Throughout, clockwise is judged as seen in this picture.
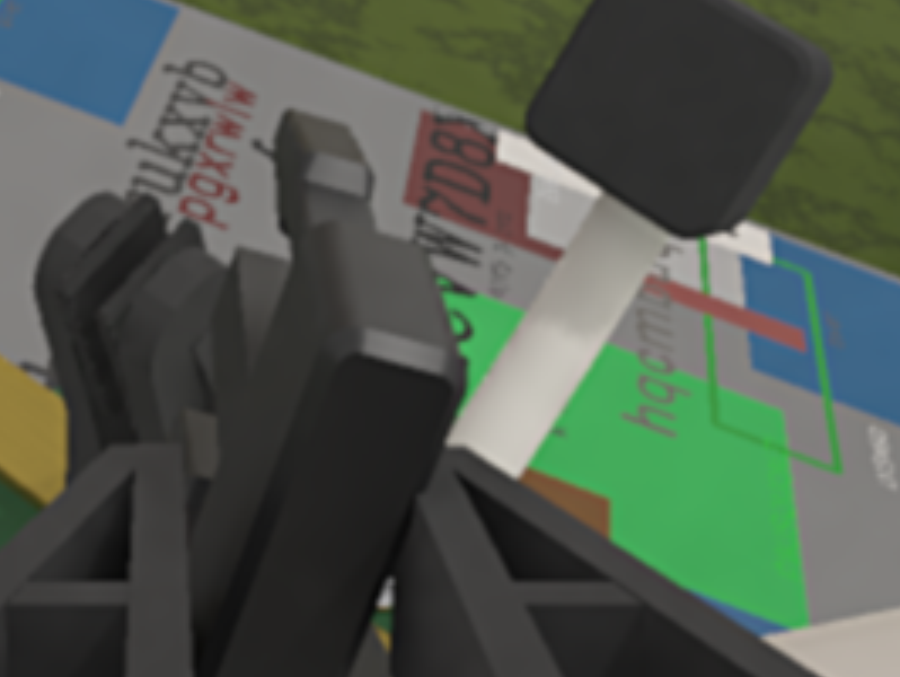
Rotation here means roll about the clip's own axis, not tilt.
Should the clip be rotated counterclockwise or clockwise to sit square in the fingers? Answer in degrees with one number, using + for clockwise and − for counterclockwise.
-17
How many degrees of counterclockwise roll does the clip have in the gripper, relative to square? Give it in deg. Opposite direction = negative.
-17
